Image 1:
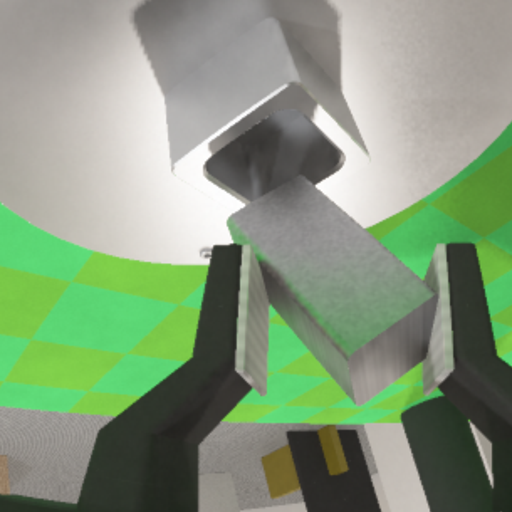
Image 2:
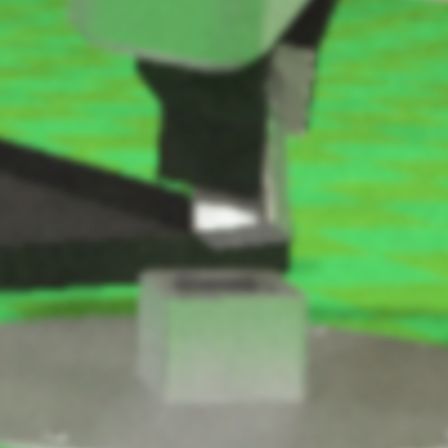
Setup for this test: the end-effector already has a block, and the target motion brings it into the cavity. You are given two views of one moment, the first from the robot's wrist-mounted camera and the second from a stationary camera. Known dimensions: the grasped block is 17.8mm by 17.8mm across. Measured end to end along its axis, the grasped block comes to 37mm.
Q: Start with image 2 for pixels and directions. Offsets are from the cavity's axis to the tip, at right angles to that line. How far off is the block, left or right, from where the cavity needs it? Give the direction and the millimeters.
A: 4 mm right
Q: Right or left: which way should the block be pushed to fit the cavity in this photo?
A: It should be pushed to the left.
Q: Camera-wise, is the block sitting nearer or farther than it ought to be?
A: nearer
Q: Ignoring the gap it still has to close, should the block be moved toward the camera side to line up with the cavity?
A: No
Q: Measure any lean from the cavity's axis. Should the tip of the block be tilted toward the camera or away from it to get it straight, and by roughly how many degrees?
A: Away from the camera, 23°
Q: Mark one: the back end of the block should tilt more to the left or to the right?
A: right
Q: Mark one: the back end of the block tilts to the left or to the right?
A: left
